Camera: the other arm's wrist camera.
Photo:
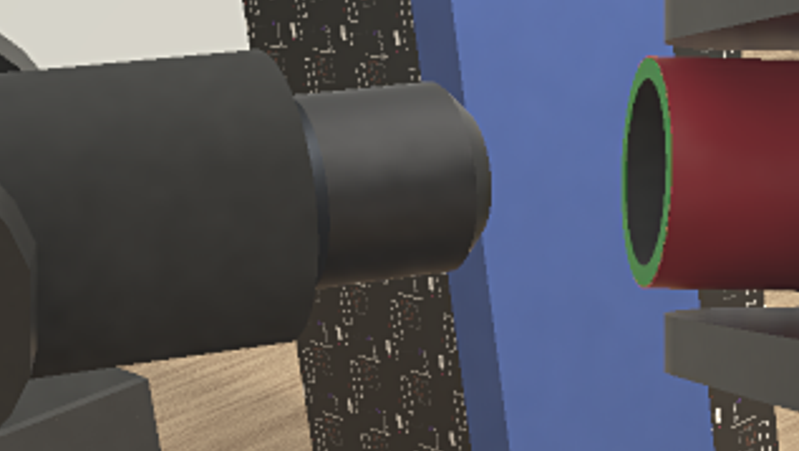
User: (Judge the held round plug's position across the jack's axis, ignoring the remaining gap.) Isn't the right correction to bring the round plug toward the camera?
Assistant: No
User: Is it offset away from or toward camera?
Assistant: Toward
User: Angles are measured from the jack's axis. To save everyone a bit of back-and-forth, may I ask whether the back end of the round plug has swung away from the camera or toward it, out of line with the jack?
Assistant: Toward
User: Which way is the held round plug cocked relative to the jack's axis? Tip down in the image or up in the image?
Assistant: Up
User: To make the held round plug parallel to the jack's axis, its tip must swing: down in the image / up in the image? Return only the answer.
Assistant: Down
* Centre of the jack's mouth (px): (645, 172)
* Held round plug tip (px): (464, 173)
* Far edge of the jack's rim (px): (626, 171)
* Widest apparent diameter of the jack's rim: 188 px
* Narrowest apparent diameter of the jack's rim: 41 px
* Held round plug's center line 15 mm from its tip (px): (253, 198)
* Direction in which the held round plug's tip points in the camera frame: [0.95, -0.11, 0.31]
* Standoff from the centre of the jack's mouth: 13.9 mm
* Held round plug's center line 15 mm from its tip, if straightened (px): (242, 168)
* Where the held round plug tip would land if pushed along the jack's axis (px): (667, 178)
